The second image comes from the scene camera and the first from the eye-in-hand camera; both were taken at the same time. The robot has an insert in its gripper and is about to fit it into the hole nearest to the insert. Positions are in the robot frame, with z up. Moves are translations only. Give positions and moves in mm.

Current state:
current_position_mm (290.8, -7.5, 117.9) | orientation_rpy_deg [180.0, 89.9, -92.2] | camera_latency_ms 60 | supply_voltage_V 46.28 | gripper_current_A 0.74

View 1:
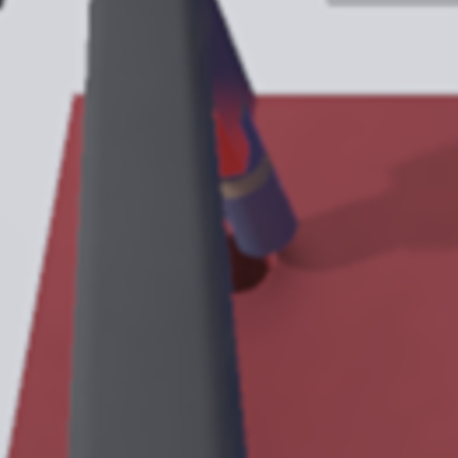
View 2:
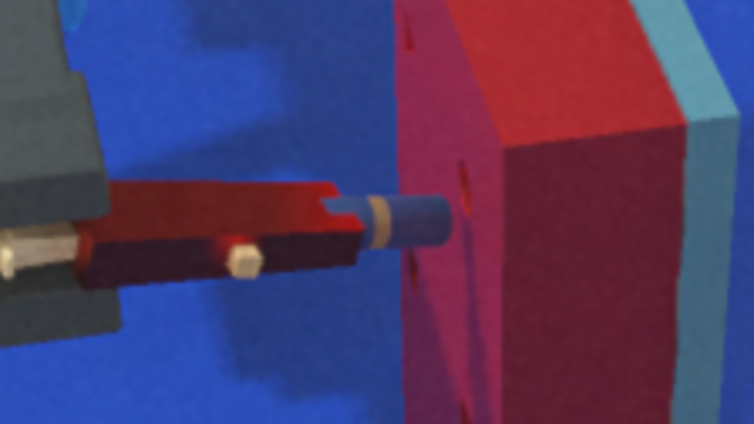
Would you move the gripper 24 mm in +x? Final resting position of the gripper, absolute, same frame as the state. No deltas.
(314.8, -7.5, 117.9)
